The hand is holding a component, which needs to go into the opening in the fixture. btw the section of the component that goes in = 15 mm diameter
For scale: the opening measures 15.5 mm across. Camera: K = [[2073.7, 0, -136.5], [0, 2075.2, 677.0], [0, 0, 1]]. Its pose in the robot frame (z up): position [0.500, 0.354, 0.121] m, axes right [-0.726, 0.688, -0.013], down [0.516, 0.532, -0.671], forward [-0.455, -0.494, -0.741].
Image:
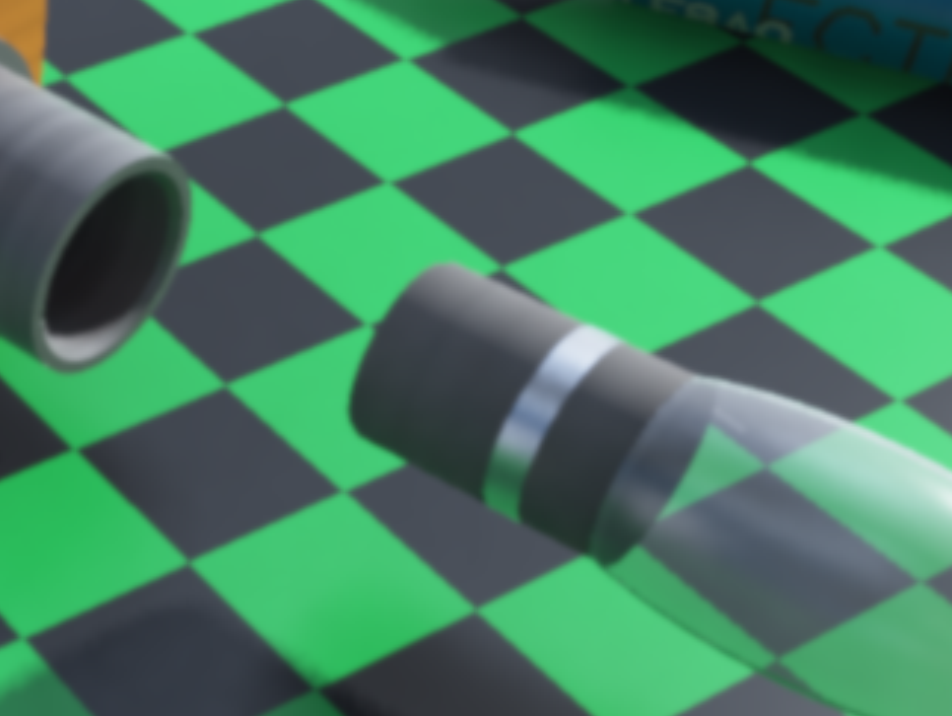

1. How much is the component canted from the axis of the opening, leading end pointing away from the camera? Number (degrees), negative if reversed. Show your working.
If it were straight, the component would be seen about 68° from end-on
It's seen about 70° from end-on
Its back end leans 70 - 68 = 2° further from the camera, so its leading end points nearer to the camera
Answer: -2

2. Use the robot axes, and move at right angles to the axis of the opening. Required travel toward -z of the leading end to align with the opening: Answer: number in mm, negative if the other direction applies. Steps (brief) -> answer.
Move toward the bottom of the picture ≈ 5.6 mm, along [0.67, 0.00, -0.74]
Move further from the camera ≈ -3.8 mm, along [-0.74, 0.00, -0.67]
z: 5.6 × -0.74 + -3.8 × -0.67 = -1.6 mm
Answer: 1.6

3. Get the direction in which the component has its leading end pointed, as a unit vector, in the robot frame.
[0.06, -1.00, 0.00]

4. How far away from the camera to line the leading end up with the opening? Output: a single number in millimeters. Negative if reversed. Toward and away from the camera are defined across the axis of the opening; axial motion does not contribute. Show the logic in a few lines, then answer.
Leading end at (401, 348), opening at (114, 267)
Gap along the axis ≈ 23.8 mm
Pushed straight in, it lands at (168, 218)
Its miss has a component of 22.8 px further from the camera
Scale that way ≈ 6.0 px/mm
Offset = 22.8 / 6.0 = 3.8 mm
Answer: -3.8

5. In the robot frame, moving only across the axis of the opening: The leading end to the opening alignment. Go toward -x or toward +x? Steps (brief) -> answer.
Move toward the bottom of the picture ≈ 5.6 mm, along [0.67, 0.00, -0.74]
Move further from the camera ≈ -3.8 mm, along [-0.74, 0.00, -0.67]
x: 5.6 × 0.67 + -3.8 × -0.74 = 6.6 mm
Answer: +x

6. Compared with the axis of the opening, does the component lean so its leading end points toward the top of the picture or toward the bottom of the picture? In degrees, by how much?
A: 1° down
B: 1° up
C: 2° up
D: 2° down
D

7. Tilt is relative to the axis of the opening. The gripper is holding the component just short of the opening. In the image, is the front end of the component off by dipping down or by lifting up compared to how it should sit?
down

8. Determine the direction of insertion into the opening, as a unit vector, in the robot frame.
[0.00, -1.00, 0.00]

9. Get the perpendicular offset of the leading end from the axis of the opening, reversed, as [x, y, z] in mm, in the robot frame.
[6.6, 0.0, -1.6]

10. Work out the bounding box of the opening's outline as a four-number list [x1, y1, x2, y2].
[50, 179, 176, 351]

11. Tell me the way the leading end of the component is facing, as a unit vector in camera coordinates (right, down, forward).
[-0.73, -0.50, 0.47]

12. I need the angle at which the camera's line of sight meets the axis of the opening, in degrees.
60°

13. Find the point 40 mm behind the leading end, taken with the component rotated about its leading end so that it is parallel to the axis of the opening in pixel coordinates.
(880, 614)

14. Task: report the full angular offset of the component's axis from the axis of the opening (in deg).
3°
